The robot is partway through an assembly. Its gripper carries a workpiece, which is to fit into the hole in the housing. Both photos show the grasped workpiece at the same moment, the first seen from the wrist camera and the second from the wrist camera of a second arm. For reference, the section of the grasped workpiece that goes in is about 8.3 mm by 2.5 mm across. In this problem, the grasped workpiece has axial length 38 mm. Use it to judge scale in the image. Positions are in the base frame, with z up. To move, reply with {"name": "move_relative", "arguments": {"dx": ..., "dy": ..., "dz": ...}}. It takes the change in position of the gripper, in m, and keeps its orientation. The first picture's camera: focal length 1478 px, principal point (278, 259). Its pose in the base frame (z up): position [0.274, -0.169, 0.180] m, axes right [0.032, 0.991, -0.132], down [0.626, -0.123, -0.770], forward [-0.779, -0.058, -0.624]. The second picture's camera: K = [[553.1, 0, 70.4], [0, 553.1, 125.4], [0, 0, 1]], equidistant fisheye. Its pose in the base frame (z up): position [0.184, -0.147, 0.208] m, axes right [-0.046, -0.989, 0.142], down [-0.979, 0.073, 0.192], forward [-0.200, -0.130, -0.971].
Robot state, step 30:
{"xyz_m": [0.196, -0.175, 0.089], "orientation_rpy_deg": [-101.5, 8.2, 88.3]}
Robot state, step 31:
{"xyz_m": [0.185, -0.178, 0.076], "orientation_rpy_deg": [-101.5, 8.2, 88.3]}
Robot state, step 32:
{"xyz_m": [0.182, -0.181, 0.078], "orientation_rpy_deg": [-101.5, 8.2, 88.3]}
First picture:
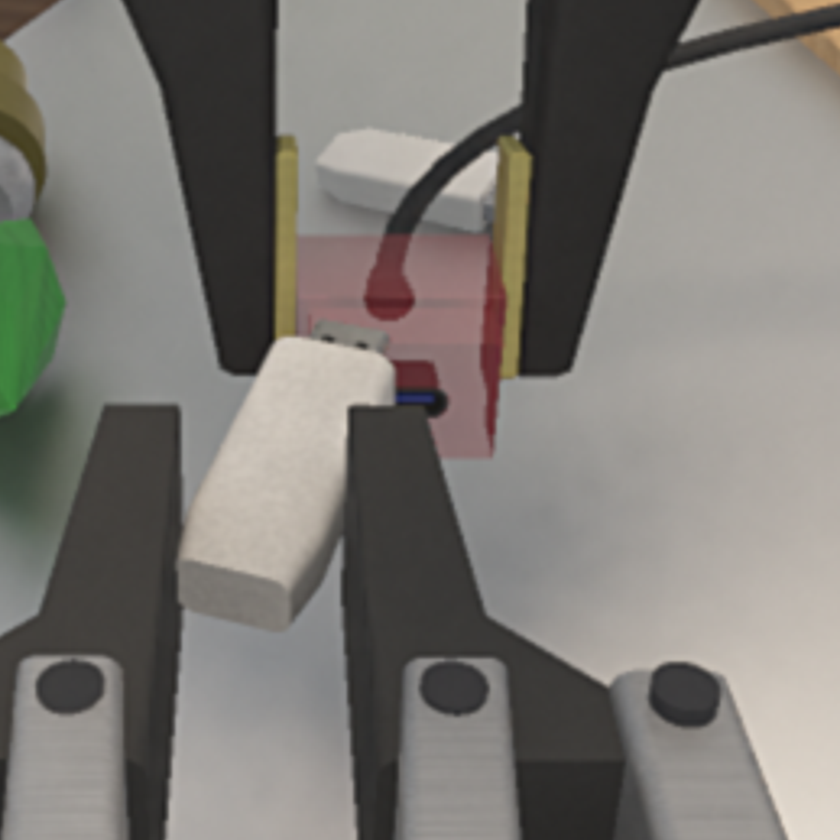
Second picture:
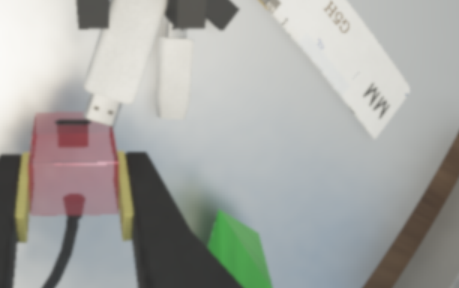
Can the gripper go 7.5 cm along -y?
{"name": "move_relative", "arguments": {"dx": 0.000, "dy": -0.075, "dz": 0.000}}
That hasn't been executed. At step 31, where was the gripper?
[0.185, -0.178, 0.076]
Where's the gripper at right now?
[0.182, -0.181, 0.078]
